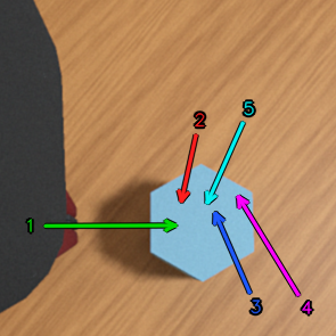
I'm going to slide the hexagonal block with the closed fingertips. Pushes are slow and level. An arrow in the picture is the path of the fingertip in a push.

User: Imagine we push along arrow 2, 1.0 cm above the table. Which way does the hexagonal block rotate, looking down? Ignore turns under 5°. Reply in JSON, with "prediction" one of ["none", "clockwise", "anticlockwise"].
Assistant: {"prediction": "anticlockwise"}

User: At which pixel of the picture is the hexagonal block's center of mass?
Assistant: [197, 227]

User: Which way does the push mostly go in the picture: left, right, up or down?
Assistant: down

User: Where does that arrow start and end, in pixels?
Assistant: From [195, 135] to [181, 200]
